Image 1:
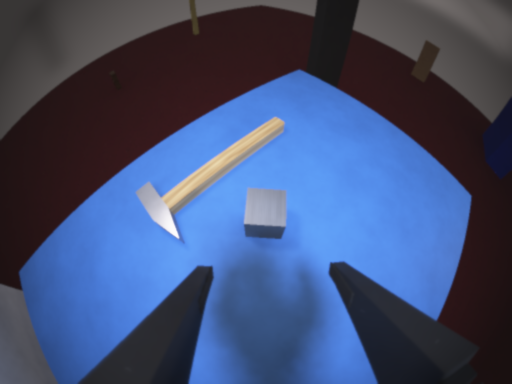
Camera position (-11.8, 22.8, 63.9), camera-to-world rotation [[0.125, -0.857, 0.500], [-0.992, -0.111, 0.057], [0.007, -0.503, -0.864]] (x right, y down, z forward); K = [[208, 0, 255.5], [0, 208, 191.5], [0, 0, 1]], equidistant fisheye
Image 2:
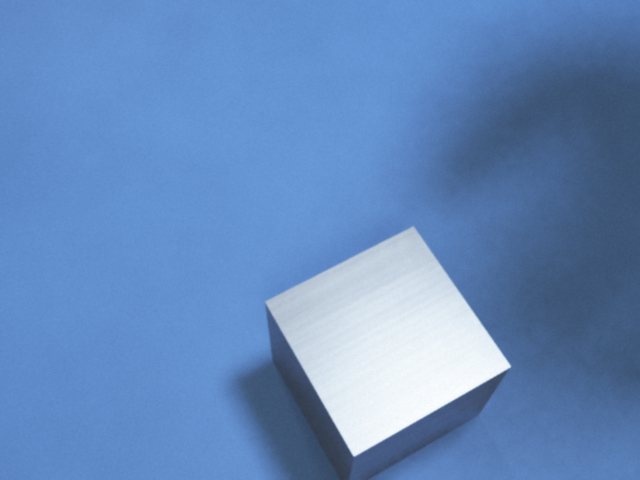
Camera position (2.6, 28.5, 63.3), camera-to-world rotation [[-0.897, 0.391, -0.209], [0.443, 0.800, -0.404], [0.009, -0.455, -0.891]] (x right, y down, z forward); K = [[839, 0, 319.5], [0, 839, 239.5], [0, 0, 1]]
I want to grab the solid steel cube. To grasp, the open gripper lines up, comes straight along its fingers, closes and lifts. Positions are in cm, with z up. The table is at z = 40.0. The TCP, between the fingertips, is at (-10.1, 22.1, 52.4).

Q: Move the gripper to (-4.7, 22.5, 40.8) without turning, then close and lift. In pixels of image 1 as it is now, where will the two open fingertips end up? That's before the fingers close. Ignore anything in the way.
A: (237, 240) and (293, 239)

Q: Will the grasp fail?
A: Yes.

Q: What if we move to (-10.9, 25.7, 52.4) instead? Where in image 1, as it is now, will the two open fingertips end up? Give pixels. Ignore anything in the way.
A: (152, 271) and (264, 276)

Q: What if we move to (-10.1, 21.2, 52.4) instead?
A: (229, 274) and (343, 268)
